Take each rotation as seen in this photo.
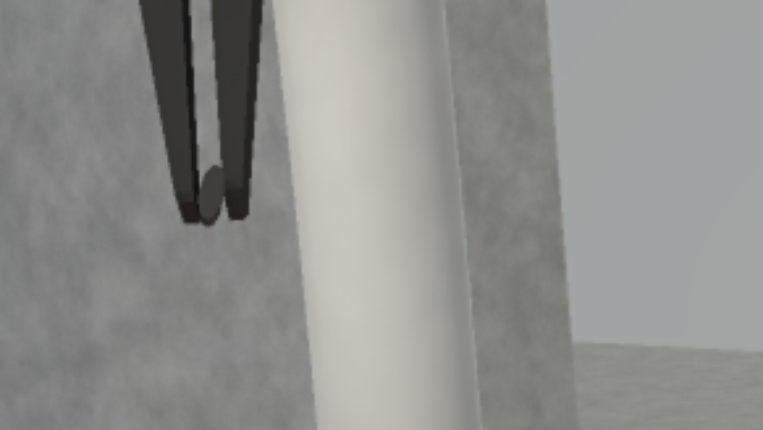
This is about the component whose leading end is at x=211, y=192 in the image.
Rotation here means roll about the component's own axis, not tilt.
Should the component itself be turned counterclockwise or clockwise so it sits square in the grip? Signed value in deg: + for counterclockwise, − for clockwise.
16
